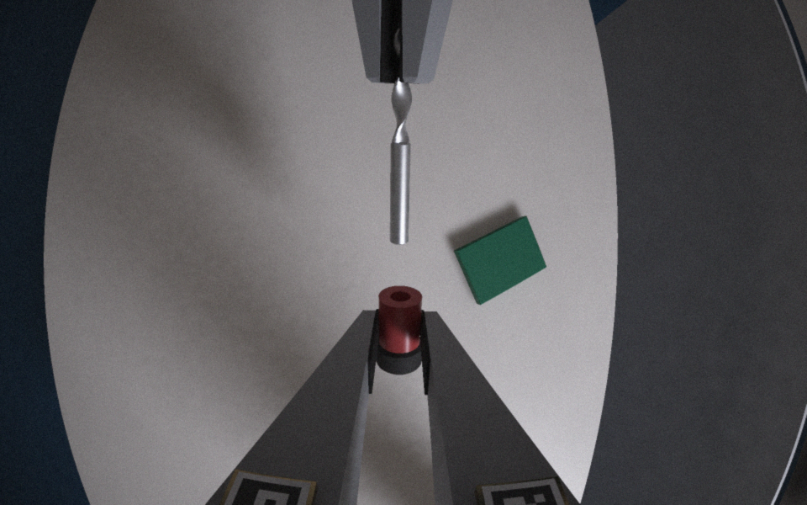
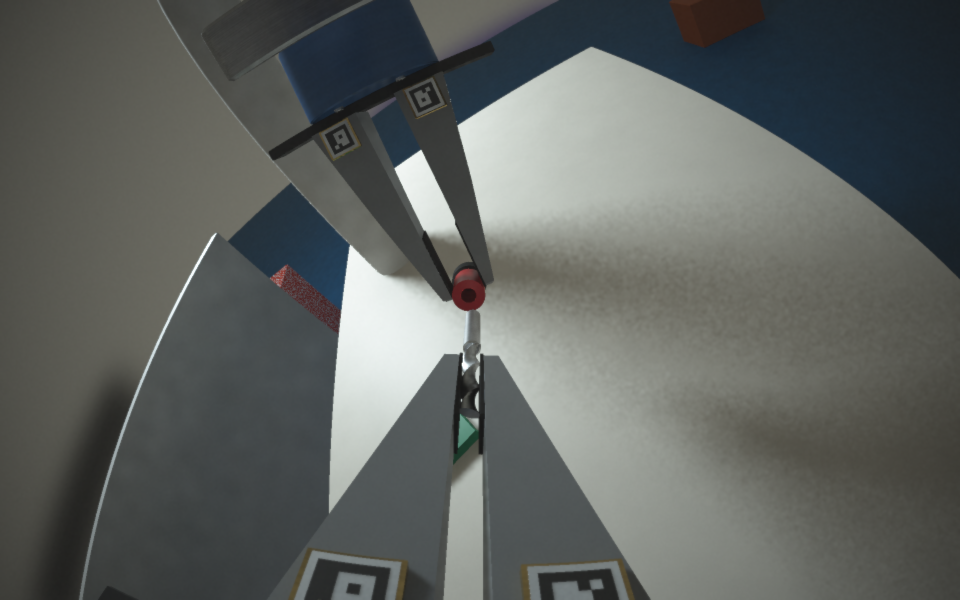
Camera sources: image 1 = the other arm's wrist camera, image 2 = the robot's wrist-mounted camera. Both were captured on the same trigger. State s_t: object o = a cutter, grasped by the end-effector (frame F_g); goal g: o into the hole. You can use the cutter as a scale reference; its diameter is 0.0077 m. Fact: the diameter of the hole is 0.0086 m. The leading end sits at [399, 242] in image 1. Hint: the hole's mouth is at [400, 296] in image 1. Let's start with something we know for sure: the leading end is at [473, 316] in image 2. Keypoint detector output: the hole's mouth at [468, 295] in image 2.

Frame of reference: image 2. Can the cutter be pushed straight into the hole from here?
Not yet. Shift the cutter 2.8 mm left and 3.3 mm toward the camera. Then guide it straight in.
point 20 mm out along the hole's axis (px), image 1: [401, 253]
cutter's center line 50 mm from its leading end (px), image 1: [401, 118]
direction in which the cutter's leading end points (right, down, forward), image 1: [-0.02, 0.91, 0.41]
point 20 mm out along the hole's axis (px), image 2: [467, 307]
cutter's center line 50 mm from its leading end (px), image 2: [471, 358]
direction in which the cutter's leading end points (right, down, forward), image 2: [0.00, -0.31, 0.95]
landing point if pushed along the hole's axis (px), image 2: [473, 301]
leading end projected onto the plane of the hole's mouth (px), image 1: [398, 291]
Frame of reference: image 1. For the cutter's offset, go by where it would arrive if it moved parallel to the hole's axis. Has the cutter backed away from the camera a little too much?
Yes
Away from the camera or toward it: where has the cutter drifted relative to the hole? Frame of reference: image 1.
Away from it
